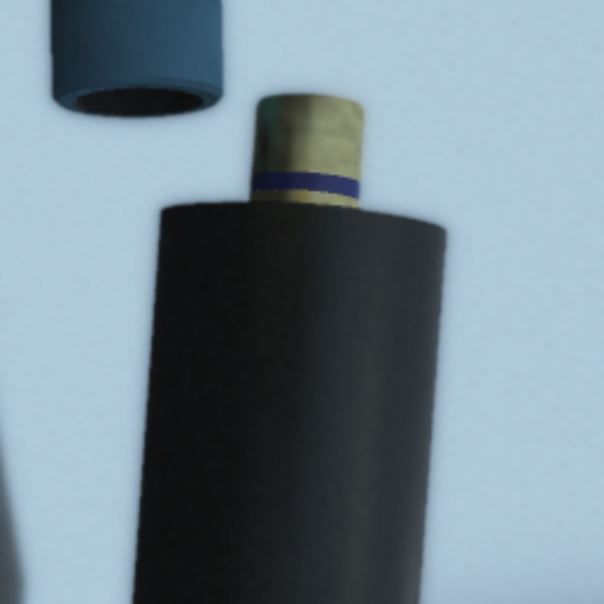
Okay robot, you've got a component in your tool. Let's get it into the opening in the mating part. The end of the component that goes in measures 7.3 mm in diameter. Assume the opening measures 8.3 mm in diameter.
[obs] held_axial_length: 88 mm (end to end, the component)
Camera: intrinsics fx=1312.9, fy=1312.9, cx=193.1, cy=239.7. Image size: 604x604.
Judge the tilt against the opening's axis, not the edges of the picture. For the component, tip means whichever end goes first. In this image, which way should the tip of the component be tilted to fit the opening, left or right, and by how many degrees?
Left, 6 degrees
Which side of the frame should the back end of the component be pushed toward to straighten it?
Right
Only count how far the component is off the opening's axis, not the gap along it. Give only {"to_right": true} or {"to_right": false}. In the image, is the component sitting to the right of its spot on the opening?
{"to_right": true}
